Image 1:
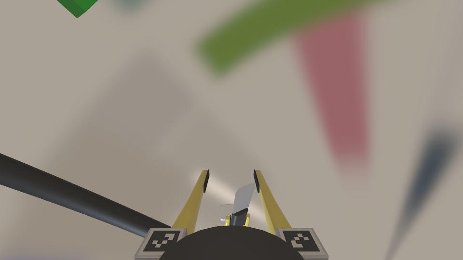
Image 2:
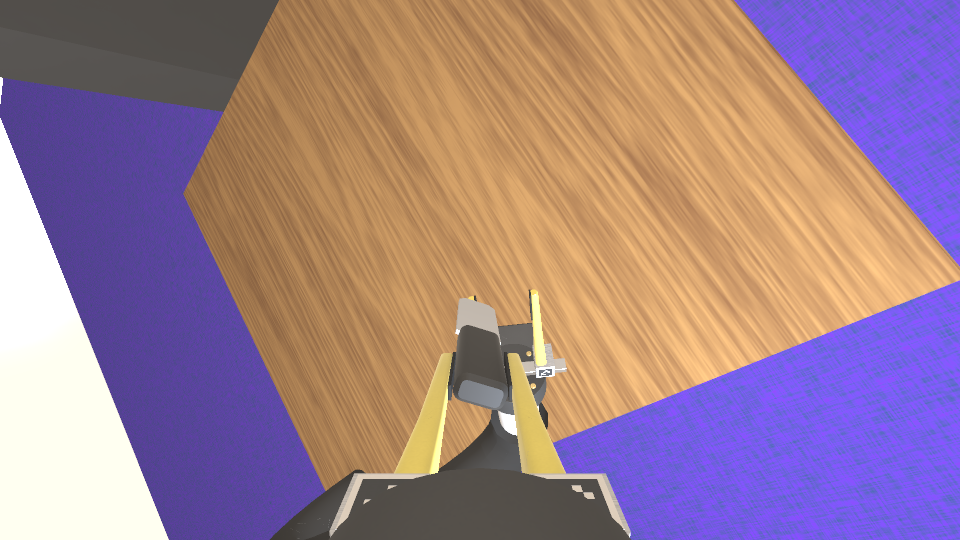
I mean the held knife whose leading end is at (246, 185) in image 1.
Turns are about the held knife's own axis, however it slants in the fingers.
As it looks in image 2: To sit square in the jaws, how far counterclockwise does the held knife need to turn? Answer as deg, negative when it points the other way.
18
